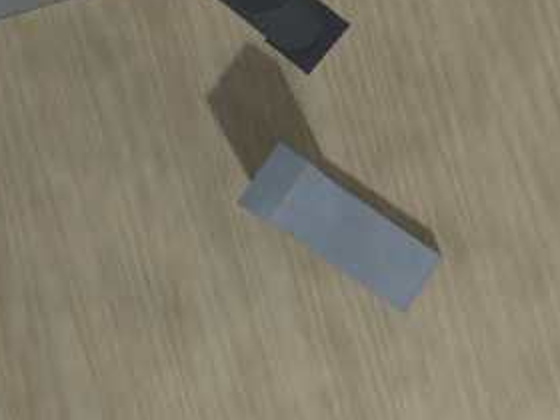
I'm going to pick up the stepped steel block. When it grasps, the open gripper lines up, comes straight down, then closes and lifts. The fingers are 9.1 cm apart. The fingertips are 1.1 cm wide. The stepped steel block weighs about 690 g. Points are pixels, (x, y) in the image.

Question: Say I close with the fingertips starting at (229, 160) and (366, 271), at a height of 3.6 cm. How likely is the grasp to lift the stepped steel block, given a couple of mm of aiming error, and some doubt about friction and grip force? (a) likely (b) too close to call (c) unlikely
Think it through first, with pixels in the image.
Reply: Way in: clear.
The fingers overlap it by 3.3 cm from their tips.
Width at the pads: 1.8 cm
Once gripped, the pads press on it head-on.
Weight: about 690 g
Center of mass: (329, 221), 2.2 cm horizontally from the middle of where it's gripped
The pads can hold that.
Answer: a
